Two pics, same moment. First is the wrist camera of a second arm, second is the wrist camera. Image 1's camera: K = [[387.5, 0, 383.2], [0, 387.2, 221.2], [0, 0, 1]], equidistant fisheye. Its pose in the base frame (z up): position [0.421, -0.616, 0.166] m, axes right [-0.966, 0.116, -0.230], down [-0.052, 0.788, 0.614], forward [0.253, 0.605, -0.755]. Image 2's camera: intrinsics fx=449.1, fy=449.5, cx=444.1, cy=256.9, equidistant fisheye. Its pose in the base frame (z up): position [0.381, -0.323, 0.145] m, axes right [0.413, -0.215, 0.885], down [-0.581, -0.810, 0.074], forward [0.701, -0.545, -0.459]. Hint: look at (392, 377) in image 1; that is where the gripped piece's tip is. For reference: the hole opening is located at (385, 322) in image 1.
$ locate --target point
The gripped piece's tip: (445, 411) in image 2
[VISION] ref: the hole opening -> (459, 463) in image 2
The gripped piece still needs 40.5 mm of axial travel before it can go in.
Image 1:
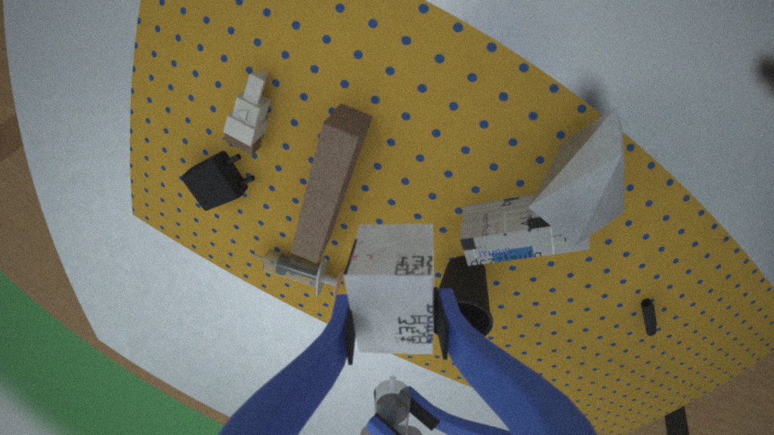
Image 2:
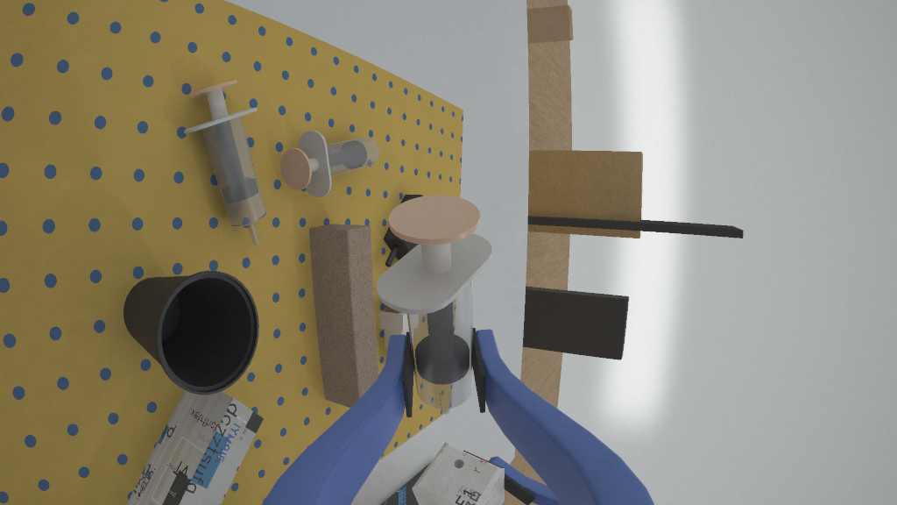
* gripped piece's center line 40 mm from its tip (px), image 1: (391, 420)
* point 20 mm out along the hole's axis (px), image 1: (389, 354)
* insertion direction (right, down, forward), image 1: [-0.09, -0.86, -0.51]
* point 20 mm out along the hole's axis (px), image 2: (454, 441)
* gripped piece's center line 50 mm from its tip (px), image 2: (439, 304)
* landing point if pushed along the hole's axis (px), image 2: (455, 461)
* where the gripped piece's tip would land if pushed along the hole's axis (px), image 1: (385, 319)
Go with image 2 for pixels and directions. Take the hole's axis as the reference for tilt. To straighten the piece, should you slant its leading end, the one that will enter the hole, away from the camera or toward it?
away
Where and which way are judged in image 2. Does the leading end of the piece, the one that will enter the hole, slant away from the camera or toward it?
toward
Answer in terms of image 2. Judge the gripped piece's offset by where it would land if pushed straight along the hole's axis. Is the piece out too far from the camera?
Yes
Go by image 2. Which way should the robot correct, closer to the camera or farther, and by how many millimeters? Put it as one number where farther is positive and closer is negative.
-1 mm
